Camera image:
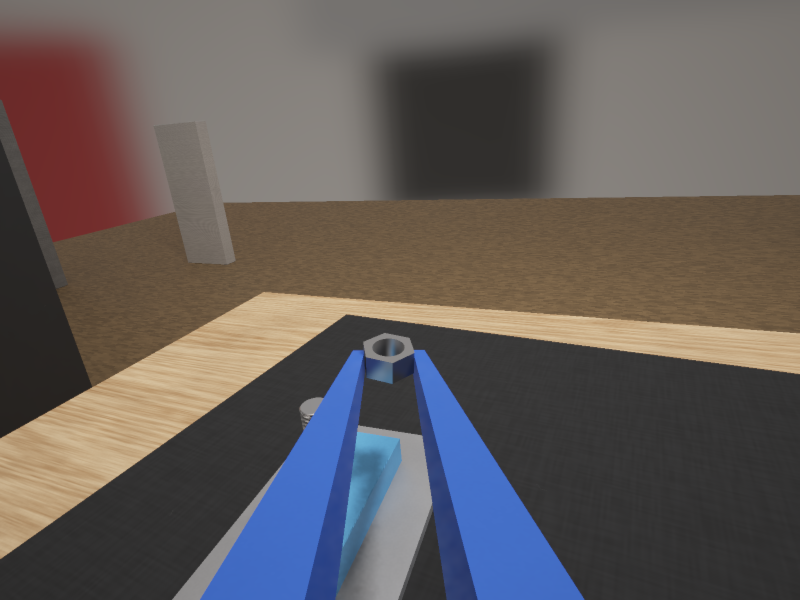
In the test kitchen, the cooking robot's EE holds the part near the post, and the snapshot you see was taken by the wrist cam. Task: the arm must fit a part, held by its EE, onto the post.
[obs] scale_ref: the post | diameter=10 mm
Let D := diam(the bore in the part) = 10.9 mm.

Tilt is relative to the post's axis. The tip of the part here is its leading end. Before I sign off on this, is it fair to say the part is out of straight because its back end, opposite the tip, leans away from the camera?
No
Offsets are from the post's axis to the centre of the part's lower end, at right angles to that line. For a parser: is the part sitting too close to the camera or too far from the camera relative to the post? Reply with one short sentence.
It is too far from the camera.
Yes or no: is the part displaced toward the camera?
No
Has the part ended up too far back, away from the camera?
Yes
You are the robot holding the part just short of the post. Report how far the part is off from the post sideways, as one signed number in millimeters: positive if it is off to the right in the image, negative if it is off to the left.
+25.8 mm
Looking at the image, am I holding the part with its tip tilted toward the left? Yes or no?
Yes
